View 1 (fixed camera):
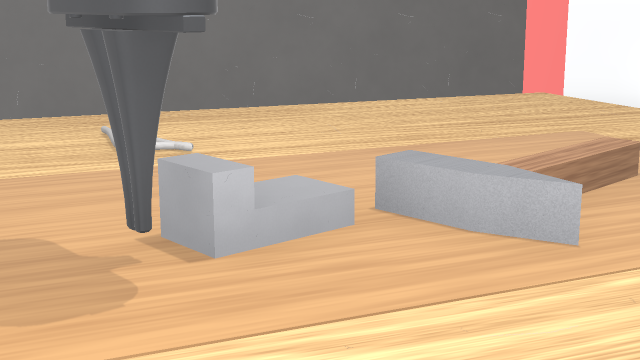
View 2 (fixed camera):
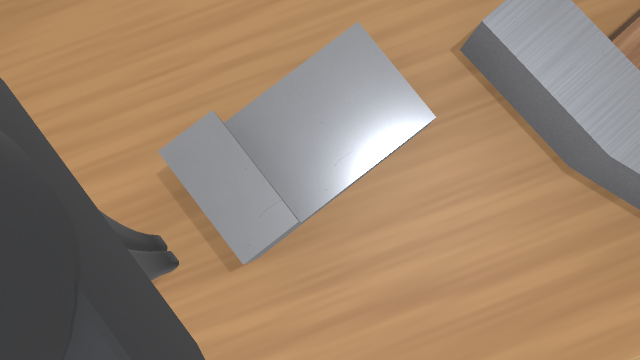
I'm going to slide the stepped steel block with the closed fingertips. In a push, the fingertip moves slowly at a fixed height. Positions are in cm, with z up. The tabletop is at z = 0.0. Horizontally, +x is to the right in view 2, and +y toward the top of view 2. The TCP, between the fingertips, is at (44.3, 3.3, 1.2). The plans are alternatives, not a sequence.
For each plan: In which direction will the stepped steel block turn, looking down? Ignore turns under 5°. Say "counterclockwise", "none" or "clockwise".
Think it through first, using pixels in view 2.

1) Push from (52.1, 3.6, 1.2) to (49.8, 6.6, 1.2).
Center of mass: (292, 152)
Path: (387, 244) to (322, 161)
Looking along the push, its line passes 0.6 cm right of the center of mass.
Pushing on the right turns it counterclockwise.
Answer: counterclockwise

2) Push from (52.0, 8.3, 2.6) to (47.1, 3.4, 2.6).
Center of mass: (292, 152)
Path: (389, 102) to (240, 252)
Looking along the push, its line passes 1.3 cm left of the center of mass.
Pushing on the left turns it clockwise.
Answer: clockwise

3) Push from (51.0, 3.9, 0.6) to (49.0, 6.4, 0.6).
Center of mass: (292, 152)
Path: (356, 237) to (302, 167)
The line of the push goes through the center of mass.
That leaves almost no lever to turn it.
Answer: none
